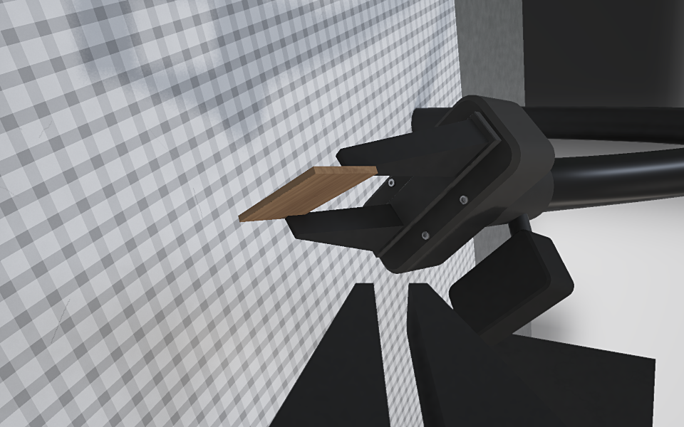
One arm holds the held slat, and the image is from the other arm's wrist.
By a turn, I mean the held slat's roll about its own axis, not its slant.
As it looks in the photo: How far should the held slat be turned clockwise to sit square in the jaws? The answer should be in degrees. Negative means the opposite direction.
-17
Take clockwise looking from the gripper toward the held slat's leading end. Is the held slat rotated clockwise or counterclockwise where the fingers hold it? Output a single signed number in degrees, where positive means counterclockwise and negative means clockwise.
17
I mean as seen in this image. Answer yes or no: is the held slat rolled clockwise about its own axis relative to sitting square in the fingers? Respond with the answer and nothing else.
yes
